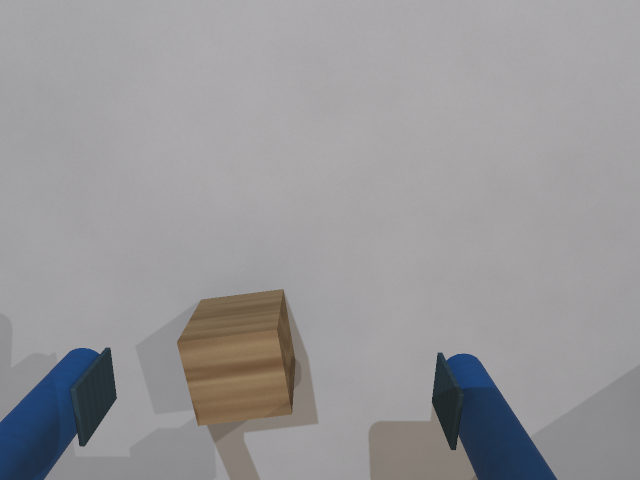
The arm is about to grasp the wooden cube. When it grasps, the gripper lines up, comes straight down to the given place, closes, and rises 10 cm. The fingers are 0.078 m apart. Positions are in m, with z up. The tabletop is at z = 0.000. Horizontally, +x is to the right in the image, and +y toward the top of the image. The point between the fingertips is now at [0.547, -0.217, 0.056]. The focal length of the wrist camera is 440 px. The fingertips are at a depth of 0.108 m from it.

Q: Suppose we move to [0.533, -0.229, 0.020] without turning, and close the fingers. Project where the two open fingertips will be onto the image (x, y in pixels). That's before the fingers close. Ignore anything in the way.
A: [122, 342] and [360, 346]

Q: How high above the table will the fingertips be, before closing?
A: 0.020 m

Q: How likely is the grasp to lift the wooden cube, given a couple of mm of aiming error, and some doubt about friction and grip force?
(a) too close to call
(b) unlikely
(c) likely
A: c

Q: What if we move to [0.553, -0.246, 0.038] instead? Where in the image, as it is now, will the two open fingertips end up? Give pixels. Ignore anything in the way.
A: [171, 420] and [429, 423]

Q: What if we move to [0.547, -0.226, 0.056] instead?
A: [118, 402] and [431, 406]
